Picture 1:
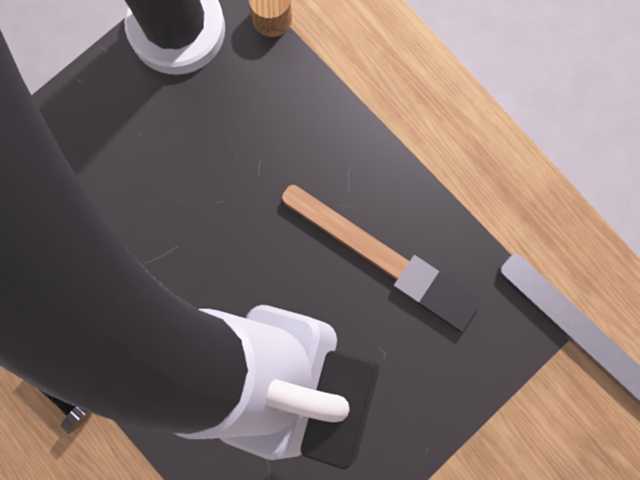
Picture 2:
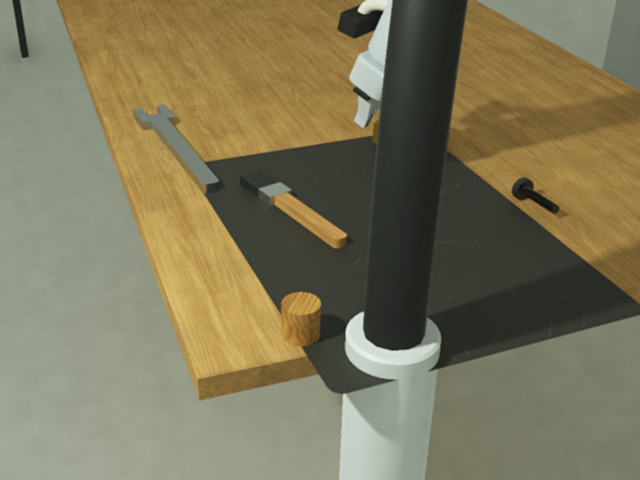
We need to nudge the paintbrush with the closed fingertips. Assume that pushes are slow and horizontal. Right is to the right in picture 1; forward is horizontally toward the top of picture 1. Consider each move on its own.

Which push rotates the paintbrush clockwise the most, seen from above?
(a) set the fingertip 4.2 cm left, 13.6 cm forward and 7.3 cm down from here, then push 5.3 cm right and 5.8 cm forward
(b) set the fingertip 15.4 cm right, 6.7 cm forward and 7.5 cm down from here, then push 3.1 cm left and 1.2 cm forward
(a)
